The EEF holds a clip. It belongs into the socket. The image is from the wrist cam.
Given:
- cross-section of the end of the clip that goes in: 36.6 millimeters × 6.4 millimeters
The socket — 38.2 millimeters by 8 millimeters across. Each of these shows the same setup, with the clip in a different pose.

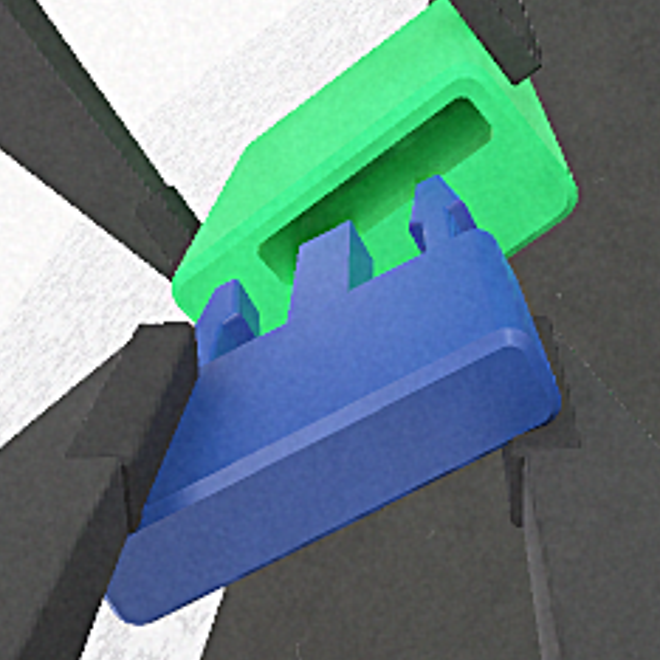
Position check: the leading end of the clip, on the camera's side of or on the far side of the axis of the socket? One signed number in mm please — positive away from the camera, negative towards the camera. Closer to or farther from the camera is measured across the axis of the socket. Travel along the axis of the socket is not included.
+4

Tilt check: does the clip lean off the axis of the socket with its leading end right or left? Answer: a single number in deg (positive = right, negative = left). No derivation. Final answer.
-3

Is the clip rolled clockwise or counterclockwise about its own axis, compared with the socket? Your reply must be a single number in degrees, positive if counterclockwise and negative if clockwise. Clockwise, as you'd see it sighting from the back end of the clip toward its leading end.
-11

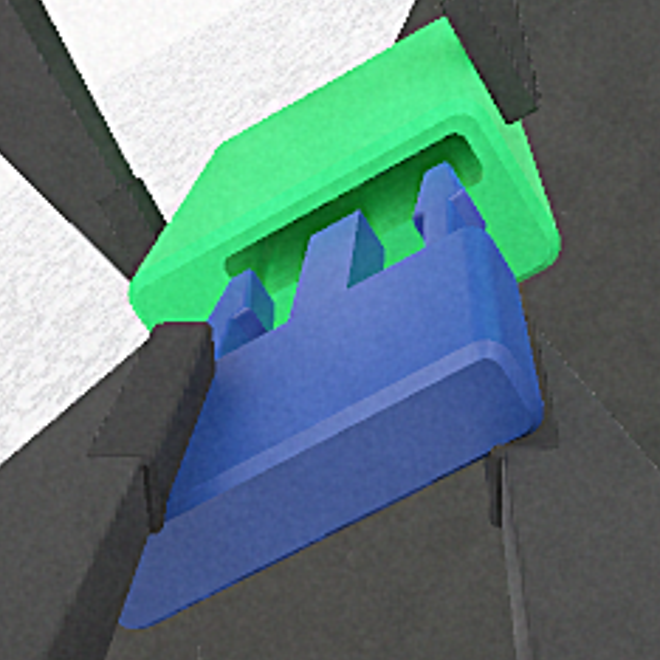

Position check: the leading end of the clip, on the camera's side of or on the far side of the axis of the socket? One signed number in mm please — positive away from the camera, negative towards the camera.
0

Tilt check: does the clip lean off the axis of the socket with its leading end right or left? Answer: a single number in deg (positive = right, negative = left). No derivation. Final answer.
0

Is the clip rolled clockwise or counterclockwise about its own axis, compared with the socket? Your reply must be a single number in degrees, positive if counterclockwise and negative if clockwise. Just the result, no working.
0
